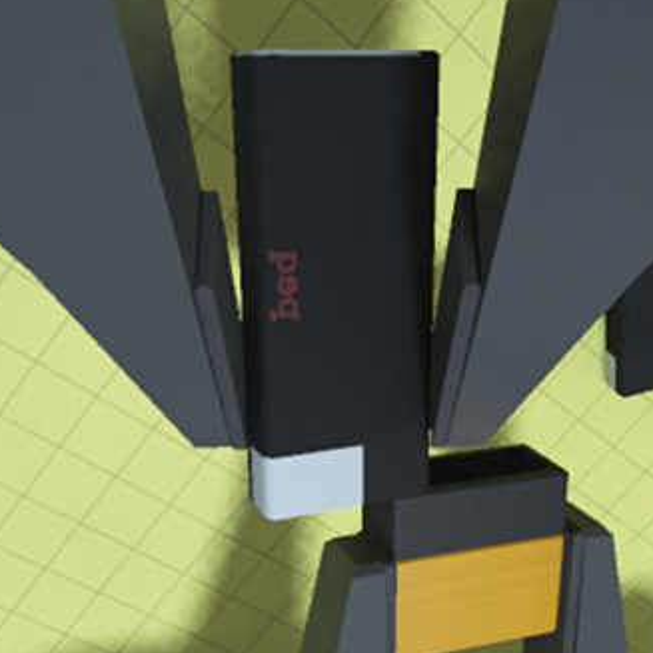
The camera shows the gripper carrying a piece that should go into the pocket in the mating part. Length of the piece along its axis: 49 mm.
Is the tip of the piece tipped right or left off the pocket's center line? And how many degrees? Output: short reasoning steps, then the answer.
Tip at (339, 496)
30 mm back along its center line: (337, 240)
If it were straight, that would be at (337, 241)
The difference has a component of 0.1 px left
At about 9.21 px/mm, that's 0.1 / 9.21 = 0.0 mm
Its tail end leans asin(0.0 / 30) = 0° that way
=> 0 degrees

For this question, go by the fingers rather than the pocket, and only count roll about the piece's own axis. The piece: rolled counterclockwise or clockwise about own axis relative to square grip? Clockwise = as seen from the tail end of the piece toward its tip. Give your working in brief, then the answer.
Across its tip, its midline runs from (260, 509) to (414, 483)
Square in the fingers, that would run from (255, 496) to (423, 495)
So it's rolled about 23° counterclockwise
=> counterclockwise

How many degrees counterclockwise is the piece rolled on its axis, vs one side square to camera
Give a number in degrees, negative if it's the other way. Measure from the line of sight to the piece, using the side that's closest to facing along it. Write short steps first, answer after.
Across its tip, its midline runs from (260, 509) to (414, 483)
Square to the camera, that would run from (255, 496) to (423, 495)
So it's rolled about 23° counterclockwise
=> 23

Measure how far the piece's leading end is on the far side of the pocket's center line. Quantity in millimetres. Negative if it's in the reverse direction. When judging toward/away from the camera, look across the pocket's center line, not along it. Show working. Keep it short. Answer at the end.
Tip at (339, 496), pocket at (464, 467)
Gap along the axis ≈ 1.2 mm
Pushed straight in, it lands at (339, 505)
Its miss has a component of 39.9 px to the near side
Scale that way ≈ 3.02 px/mm
Offset = 39.9 / 3.02 = 13.2 mm
=> -13.2

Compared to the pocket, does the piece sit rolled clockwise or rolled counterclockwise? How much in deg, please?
4 degrees counterclockwise

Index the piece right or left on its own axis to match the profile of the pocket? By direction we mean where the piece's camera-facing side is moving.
left

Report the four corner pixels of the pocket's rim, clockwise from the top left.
(376, 466), (521, 447), (553, 468), (401, 490)

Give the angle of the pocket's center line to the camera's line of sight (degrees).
69

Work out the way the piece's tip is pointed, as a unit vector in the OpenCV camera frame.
[0.01, 0.93, 0.37]

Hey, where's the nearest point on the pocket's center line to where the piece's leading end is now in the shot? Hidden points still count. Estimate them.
(464, 459)
